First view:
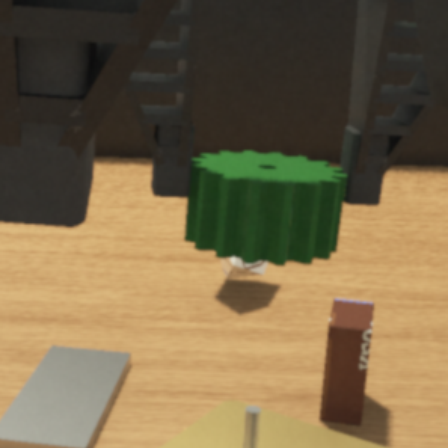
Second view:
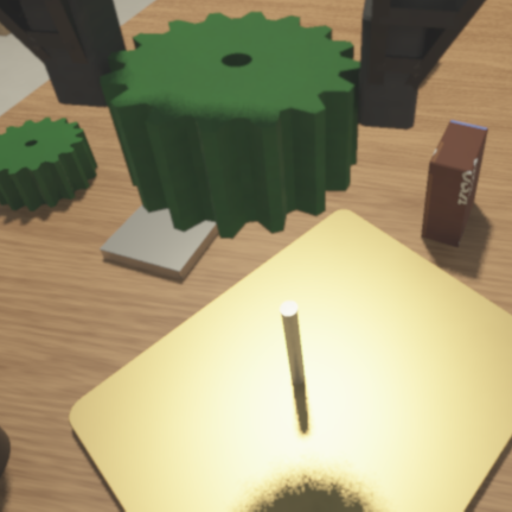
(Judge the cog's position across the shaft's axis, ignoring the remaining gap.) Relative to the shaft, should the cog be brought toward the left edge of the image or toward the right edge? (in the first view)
It should be brought toward the right edge.

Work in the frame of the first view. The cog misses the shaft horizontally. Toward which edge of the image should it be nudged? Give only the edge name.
right

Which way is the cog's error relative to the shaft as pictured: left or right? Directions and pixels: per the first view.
Left

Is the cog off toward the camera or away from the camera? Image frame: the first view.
toward the camera

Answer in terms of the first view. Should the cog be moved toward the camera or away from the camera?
away from the camera

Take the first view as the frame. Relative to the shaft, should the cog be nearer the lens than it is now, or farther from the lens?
Farther

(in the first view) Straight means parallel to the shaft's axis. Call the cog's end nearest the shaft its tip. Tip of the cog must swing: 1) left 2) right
2
